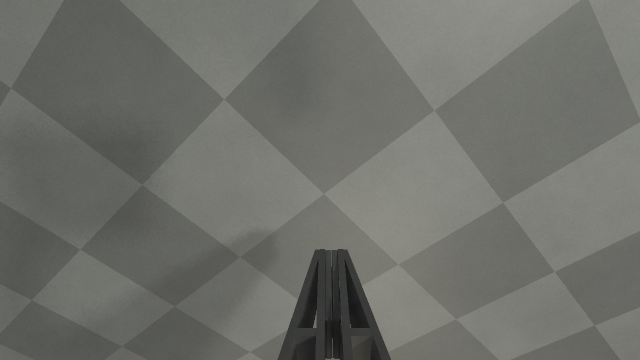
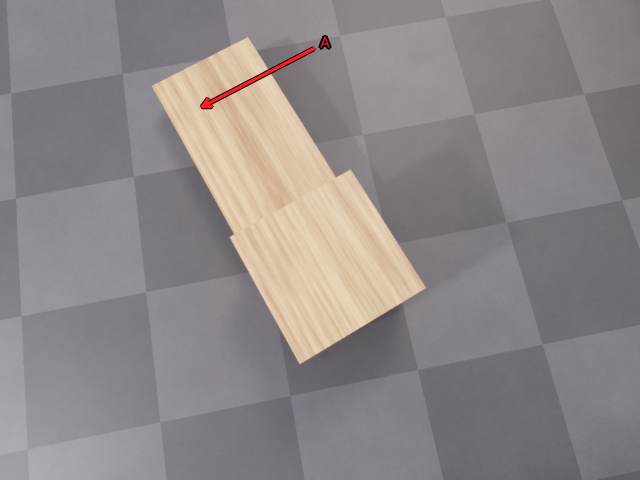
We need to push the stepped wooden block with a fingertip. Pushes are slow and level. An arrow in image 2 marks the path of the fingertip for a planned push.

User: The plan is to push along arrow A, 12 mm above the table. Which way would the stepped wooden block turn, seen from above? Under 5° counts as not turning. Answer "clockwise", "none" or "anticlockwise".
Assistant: anticlockwise
